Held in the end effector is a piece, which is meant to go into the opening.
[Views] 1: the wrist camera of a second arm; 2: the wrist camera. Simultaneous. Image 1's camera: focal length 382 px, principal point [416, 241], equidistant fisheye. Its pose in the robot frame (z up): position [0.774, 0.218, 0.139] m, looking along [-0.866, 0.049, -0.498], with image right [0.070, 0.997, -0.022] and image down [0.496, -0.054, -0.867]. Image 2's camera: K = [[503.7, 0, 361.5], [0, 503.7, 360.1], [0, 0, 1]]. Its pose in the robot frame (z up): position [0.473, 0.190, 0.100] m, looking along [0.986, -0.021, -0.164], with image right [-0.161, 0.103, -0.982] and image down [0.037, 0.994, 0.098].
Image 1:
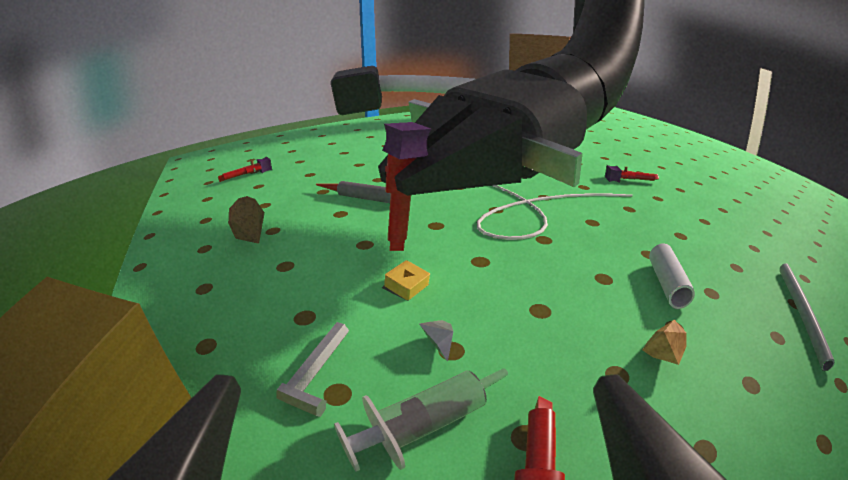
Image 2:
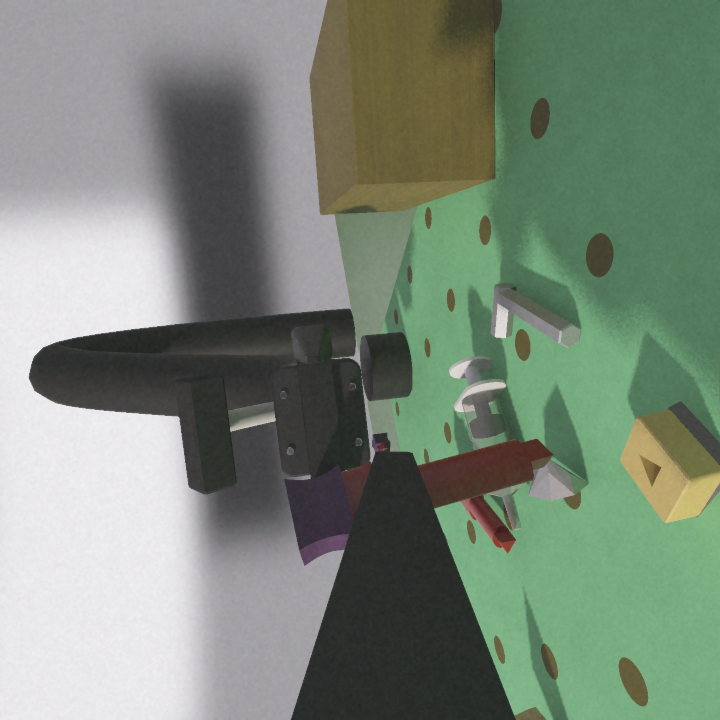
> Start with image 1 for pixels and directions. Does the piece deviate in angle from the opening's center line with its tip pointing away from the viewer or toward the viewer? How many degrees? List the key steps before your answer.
If it were straight, the piece would be seen about 54° from end-on
It's seen about 60° from end-on
Its back end leans 60 - 54 = 6° away from the viewer, so its tip points toward the viewer
Answer: toward, 6°
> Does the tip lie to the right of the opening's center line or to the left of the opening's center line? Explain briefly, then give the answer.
Tip at [396, 248], opening at [407, 273]
Gap along the axis ≈ 23.1 mm
Pushed straight in, it lands at [394, 281]
Its miss has a component of 12.8 px to the left
Scale that way ≈ 1.71 px/mm
Offset = 12.8 / 1.71 = 7.5 mm
Answer: left
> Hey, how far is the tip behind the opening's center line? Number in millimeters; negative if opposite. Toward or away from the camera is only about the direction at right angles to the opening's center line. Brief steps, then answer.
Image 1: tip at [396, 248], opening at [407, 273]
Image 2: tip at [545, 453], opening at [650, 469]
Let g be the gap along the axis, d the offset away from image 1's camera, and s the offset to the right in image 1
s ≈ -7.5 mm
In image 1 it looks 12.9 mm out along the axis: 0.77 g + 0.64 d + 0.01 s = 12.9
In image 2 it looks 21.9 mm out along the axis: 0.87 g - 0.46 d + 0.2 s = 21.9
Solving: g = 23.0 mm, d = -7.4 mm
Answer: -7.4
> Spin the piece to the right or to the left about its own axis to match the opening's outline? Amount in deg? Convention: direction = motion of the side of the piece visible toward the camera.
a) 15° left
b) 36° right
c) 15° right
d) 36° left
c
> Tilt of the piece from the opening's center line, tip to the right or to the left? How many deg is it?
left, 1°
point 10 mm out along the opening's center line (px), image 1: [408, 260]
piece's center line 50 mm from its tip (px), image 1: [404, 160]
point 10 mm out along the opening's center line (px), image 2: [613, 478]
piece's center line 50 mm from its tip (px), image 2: [362, 504]
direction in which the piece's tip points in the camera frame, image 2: [0.96, -0.22, 0.17]
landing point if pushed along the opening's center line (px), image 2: [627, 434]
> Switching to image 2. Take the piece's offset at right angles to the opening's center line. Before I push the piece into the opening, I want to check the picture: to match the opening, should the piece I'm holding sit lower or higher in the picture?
lower
